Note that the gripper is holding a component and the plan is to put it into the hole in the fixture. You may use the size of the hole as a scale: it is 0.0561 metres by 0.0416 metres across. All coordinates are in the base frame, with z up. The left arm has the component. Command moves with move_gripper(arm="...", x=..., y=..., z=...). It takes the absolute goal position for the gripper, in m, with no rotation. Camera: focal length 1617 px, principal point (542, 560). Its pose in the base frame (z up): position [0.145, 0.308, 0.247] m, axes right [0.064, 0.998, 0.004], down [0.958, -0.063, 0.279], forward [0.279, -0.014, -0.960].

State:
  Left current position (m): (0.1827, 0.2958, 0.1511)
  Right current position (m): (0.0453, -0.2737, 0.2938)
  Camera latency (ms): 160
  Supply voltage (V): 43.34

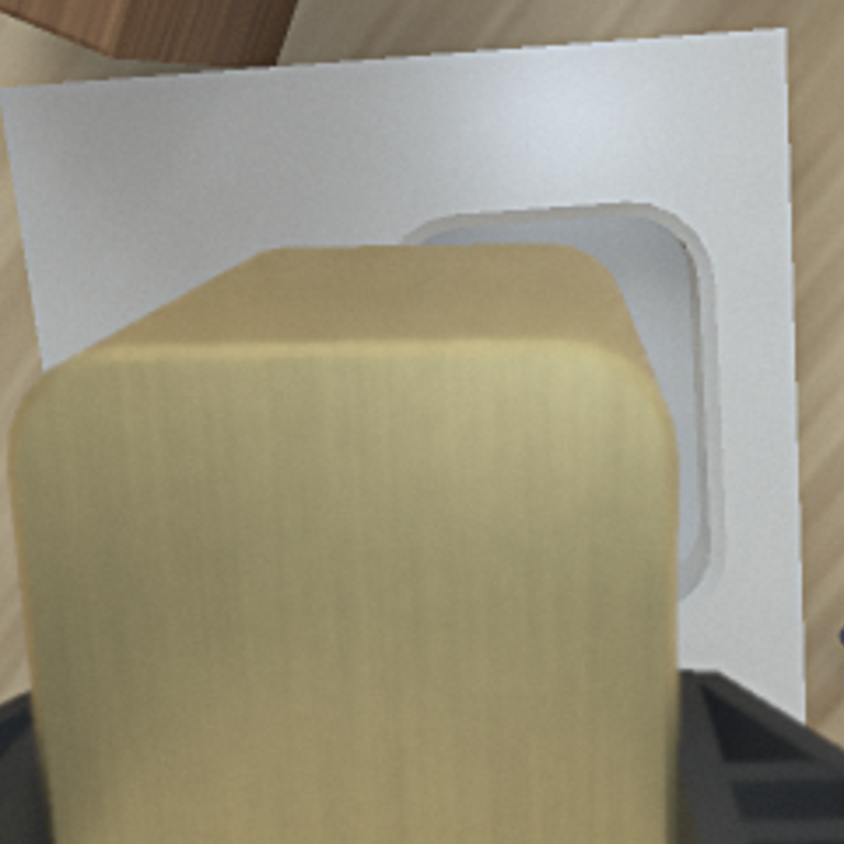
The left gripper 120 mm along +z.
move_gripper(arm="left", x=0.1827, y=0.2958, z=0.2711)
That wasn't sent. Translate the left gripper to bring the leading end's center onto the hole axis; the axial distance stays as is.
move_gripper(arm="left", x=0.1916, y=0.3073, z=0.1511)
